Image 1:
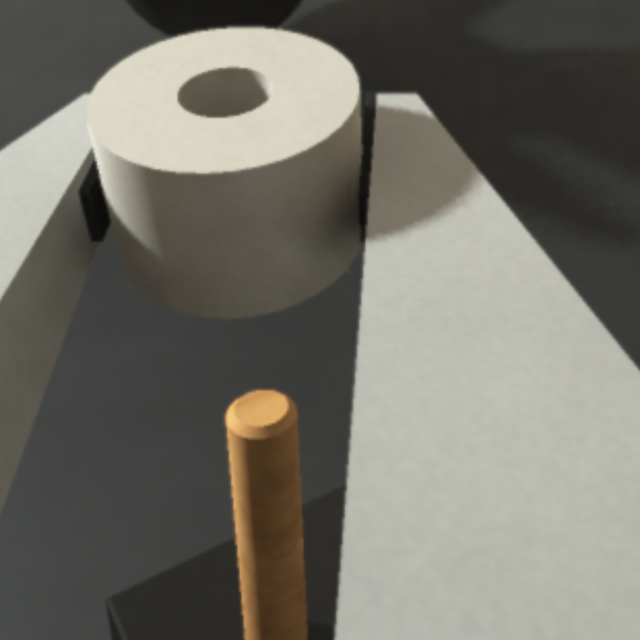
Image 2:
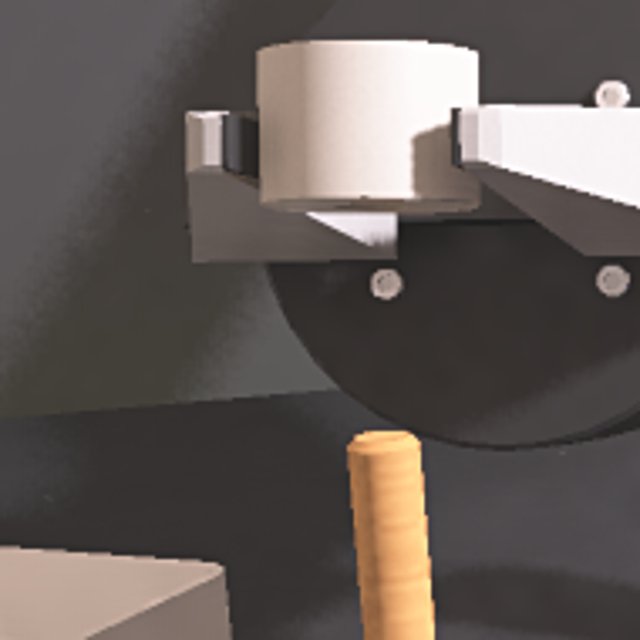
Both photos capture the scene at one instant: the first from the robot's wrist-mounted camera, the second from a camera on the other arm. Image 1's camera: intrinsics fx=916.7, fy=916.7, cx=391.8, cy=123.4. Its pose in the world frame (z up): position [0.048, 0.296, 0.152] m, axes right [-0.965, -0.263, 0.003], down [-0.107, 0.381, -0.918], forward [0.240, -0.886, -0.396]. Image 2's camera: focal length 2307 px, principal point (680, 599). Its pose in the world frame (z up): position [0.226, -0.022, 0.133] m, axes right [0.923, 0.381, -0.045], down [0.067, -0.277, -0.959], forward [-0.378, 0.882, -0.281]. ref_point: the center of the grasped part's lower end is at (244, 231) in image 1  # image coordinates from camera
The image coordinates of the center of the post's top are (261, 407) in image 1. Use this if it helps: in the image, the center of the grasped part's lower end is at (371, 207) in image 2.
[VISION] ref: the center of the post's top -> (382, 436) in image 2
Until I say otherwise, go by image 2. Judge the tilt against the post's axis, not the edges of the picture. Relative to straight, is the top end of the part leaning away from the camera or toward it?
It leans 10 degrees away from the camera.
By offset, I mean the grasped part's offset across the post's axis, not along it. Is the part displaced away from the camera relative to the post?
Yes
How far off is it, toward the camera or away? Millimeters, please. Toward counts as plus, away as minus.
-4 mm
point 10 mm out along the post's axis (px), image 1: (256, 340)
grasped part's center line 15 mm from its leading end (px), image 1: (228, 114)
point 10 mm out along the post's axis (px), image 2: (375, 354)
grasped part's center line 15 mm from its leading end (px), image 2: (368, 78)
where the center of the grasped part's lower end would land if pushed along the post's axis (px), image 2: (389, 429)
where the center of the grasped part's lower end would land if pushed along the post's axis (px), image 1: (258, 429)
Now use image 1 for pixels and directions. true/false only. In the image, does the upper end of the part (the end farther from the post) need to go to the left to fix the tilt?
false
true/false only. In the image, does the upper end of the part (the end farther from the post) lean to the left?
true
